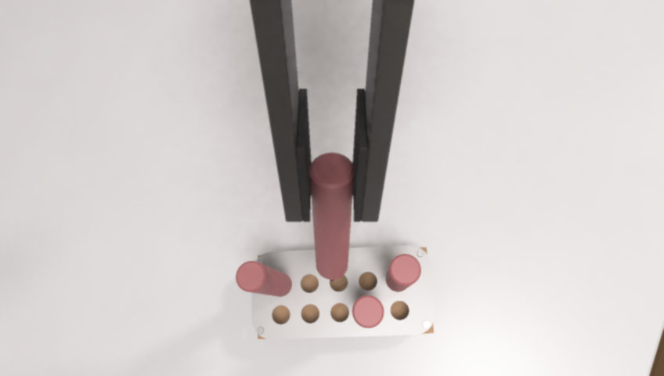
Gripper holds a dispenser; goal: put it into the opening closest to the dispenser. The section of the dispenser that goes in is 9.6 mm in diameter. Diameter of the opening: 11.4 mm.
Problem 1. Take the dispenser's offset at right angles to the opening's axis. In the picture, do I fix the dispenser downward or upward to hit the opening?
Fix it upward in the picture.
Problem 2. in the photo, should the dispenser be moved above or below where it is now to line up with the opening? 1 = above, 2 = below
1
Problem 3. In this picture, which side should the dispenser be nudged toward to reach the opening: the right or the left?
It should be nudged toward the left.
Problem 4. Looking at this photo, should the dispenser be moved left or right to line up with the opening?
It should be moved left.
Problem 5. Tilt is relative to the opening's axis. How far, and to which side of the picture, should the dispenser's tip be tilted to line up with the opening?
5° to the right
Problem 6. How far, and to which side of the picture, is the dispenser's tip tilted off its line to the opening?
5° to the left
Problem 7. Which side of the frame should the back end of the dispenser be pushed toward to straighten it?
Left
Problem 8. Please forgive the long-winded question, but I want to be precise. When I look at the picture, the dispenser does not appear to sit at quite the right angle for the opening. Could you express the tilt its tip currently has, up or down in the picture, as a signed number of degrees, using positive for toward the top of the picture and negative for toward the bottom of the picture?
-19°
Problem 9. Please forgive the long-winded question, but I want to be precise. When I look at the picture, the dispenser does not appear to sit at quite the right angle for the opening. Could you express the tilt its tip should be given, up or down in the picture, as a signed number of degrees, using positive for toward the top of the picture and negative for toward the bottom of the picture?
+19°
